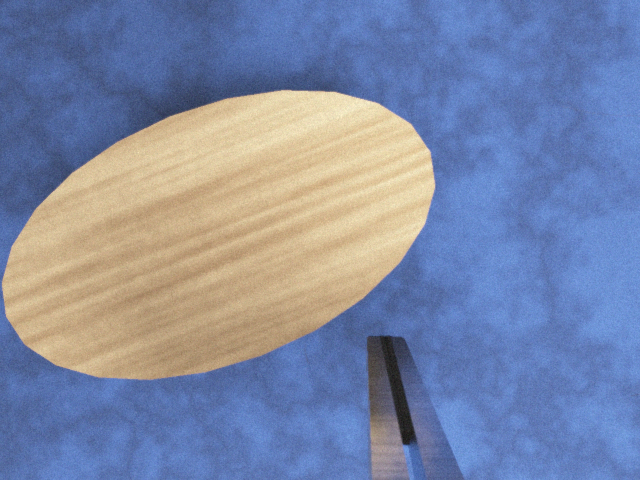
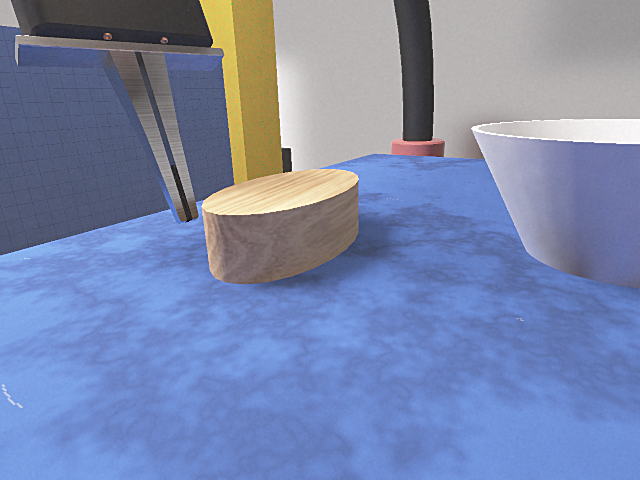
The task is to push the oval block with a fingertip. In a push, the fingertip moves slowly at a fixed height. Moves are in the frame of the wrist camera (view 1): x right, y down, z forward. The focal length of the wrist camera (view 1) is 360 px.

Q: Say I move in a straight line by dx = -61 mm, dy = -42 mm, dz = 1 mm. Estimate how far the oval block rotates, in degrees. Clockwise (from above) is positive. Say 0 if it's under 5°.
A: 0

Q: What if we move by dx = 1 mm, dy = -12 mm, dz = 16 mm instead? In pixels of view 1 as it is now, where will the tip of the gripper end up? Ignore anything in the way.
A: (380, 300)

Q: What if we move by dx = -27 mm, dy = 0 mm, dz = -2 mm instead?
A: (309, 343)
